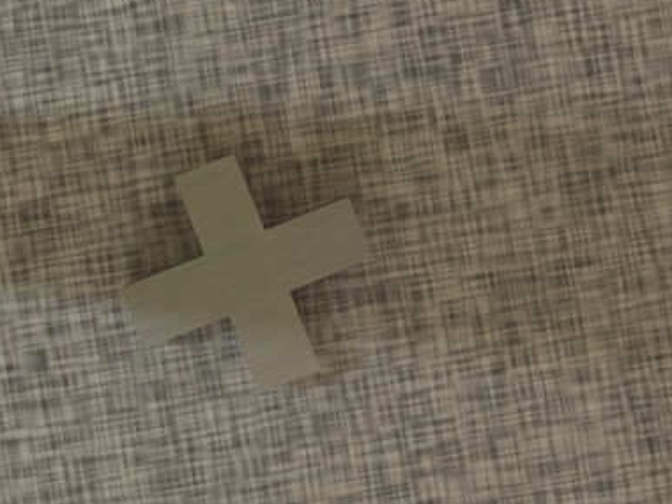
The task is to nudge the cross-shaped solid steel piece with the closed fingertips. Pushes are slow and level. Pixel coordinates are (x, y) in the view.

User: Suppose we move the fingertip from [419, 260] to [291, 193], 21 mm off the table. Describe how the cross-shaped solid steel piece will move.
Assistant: It slides, and turns counterclockwise by about 30° (seen from above).
